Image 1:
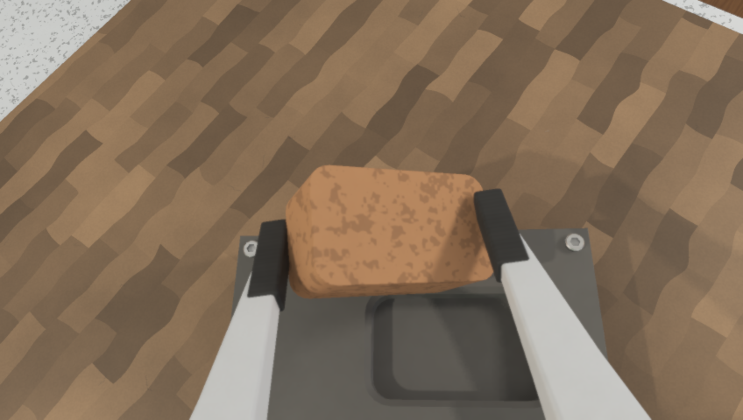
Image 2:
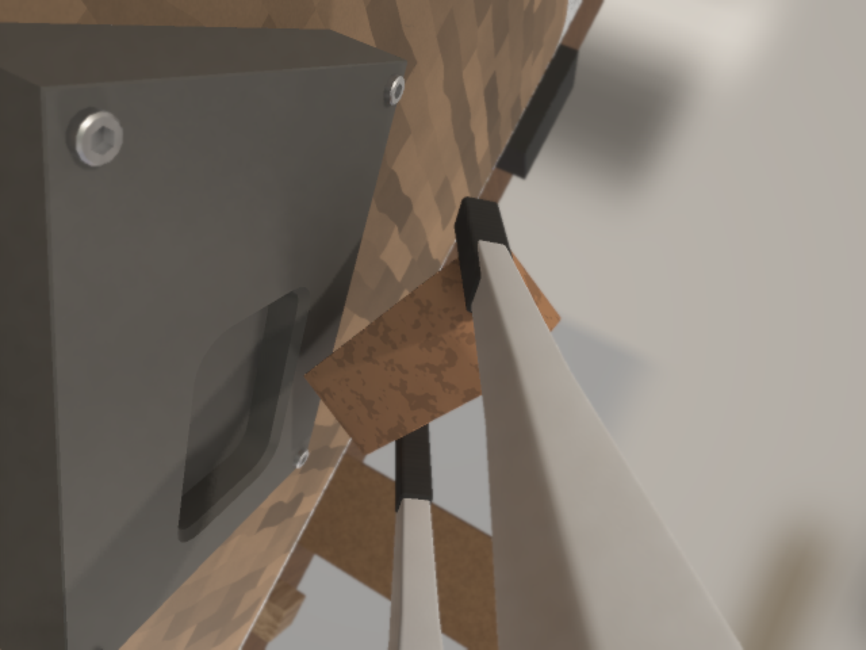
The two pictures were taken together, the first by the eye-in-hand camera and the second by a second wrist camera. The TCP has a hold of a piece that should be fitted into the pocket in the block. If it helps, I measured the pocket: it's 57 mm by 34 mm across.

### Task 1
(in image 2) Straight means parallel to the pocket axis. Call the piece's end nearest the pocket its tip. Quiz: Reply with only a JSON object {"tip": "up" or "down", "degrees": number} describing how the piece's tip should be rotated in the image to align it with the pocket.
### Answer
{"tip": "down", "degrees": 24}
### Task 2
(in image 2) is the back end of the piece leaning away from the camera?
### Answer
yes
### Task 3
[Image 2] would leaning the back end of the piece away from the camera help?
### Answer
no
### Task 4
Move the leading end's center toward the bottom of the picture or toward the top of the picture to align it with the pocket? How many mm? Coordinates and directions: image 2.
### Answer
down, 39.1 mm
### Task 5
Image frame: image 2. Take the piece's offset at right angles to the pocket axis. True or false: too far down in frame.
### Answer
False
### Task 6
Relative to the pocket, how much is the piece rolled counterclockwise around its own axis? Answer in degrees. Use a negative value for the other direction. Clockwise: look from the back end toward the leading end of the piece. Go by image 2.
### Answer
7
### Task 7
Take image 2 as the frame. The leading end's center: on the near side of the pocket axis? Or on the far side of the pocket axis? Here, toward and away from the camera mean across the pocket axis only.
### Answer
far side
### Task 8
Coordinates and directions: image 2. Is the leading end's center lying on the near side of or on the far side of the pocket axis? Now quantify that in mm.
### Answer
far side, 5.5 mm
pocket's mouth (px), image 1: (457, 344)
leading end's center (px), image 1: (371, 245)
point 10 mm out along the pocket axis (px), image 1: (459, 340)
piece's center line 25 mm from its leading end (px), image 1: (407, 224)
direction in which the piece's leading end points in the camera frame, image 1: [-0.40, 0.29, 0.87]
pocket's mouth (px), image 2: (245, 416)
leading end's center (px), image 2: (395, 306)
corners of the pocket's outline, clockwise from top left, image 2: (205, 350), (309, 286), (272, 460), (181, 545)
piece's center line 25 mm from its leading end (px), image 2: (457, 388)
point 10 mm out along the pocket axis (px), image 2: (281, 437)
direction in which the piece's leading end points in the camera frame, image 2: [-0.60, -0.80, -0.04]
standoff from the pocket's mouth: 17.0 mm
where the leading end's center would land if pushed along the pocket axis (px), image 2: (336, 276)
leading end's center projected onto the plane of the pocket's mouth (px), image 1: (376, 259)
